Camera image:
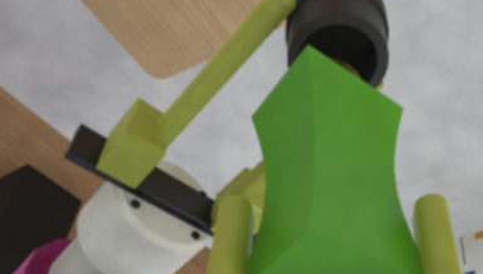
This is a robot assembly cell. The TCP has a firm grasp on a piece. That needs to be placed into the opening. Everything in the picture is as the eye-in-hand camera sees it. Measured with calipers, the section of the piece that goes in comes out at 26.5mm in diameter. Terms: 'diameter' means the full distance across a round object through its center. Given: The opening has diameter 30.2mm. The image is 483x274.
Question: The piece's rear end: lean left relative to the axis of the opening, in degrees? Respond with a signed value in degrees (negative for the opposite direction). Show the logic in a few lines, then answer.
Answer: Tip at (325, 84)
50 mm back along its center line: (330, 181)
If it were straight, that would be at (326, 180)
The difference has a component of 3.3 px right
At about 3.27 px/mm, that's 3.3 / 3.27 = 1.0 mm
Its rear end leans asin(1.0 / 50) = 1° that way, so its tip points left
Answer: -1

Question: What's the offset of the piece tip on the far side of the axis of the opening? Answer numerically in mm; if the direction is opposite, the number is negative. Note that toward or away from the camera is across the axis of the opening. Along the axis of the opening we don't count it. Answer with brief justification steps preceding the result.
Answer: Tip at (325, 84), opening at (338, 62)
Gap along the axis ≈ 11.3 mm
Pushed straight in, it lands at (325, 67)
Its miss has a component of 4.9 px away from the camera
Scale that way ≈ 2.34 px/mm
Offset = 4.9 / 2.34 = 2.1 mm
Answer: 2.1

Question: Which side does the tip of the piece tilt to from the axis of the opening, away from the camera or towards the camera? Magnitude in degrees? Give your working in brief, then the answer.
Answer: Tip at (325, 84)
50 mm back along its center line: (330, 181)
If it were straight, that would be at (326, 180)
The difference has a component of 1.4 px away from the camera
At about 2.35 px/mm, that's 1.4 / 2.35 = 0.6 mm
Its rear end leans asin(0.6 / 50) = 1° that way, so its tip points towards the camera
Answer: Towards, 1°
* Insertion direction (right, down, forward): [-0.01, -0.76, 0.65]
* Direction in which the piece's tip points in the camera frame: [-0.04, -0.77, 0.64]
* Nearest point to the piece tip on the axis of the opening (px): (338, 79)
